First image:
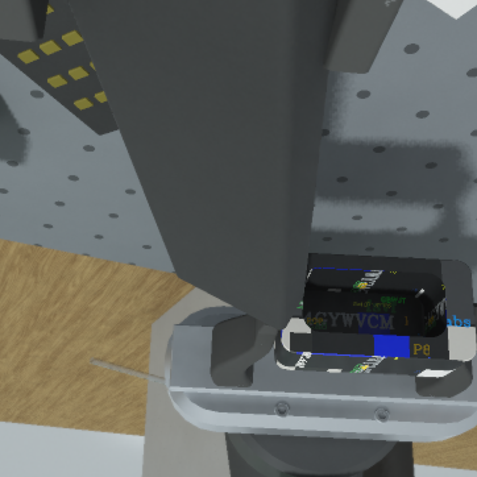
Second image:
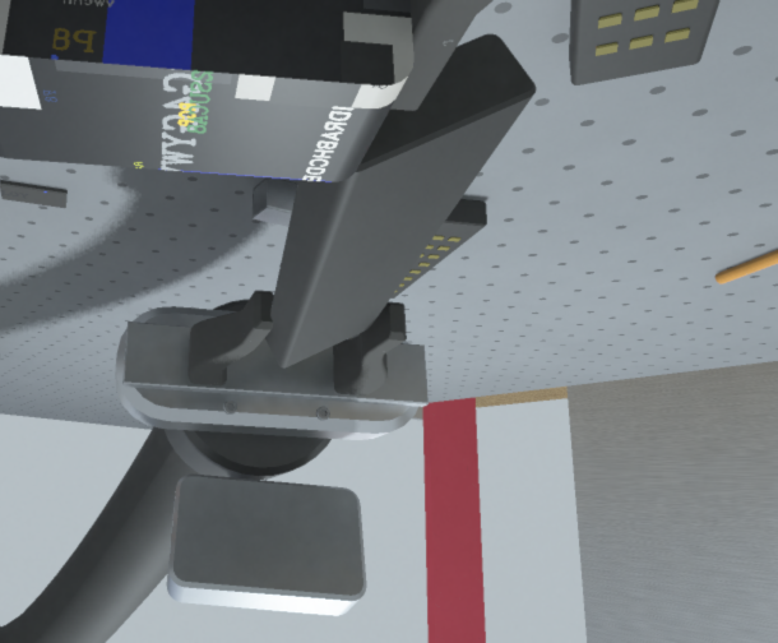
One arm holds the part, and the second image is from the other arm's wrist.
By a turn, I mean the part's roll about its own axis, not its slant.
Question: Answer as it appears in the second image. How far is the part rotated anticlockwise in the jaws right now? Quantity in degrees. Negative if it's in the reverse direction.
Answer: 27

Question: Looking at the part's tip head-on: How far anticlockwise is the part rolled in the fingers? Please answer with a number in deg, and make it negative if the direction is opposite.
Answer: 27
